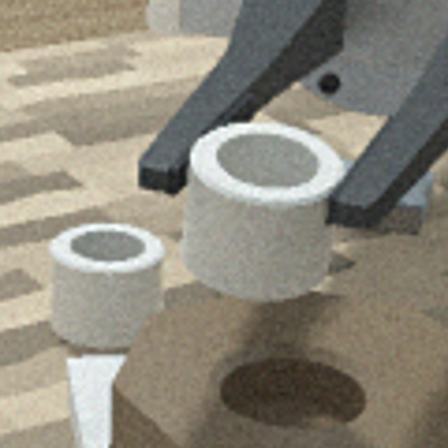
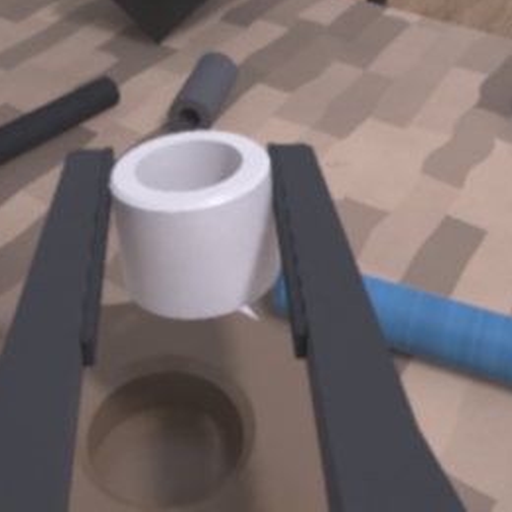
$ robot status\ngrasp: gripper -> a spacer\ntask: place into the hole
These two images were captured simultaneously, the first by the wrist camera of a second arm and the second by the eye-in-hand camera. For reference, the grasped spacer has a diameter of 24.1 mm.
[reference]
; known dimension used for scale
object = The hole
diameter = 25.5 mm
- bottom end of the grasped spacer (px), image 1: [255, 256]
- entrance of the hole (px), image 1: [294, 384]
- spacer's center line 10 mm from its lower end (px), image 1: [262, 204]
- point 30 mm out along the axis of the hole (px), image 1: [307, 225]
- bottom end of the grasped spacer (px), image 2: [202, 269]
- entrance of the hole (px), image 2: [165, 425]
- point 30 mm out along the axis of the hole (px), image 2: [158, 285]
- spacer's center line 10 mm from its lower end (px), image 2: [195, 213]
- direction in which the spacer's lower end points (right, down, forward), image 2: [0.11, 0.94, 0.32]
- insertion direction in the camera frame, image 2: [0.00, 0.89, 0.46]
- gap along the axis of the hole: 26.1 mm
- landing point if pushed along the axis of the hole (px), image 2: [204, 388]
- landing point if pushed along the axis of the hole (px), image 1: [245, 395]
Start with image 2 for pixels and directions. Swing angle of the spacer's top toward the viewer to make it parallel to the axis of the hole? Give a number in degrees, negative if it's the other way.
9
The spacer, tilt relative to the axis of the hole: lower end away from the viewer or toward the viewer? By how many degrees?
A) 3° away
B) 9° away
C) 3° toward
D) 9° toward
D
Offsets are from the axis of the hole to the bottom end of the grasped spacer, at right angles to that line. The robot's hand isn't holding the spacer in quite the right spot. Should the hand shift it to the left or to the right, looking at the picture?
It should shift it to the left.
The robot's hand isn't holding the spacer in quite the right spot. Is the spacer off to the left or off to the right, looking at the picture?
It's off to the right.
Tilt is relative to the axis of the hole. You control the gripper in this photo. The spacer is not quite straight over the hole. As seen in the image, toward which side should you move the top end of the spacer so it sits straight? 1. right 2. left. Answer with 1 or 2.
1
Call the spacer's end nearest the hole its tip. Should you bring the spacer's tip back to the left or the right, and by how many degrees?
The left, 6°
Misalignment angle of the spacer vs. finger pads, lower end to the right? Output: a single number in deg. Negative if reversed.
6
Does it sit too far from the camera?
Yes.
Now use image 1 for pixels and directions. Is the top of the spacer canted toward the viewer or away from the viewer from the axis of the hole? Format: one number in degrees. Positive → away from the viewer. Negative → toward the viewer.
-10
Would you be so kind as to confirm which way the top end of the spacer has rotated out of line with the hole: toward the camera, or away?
Toward
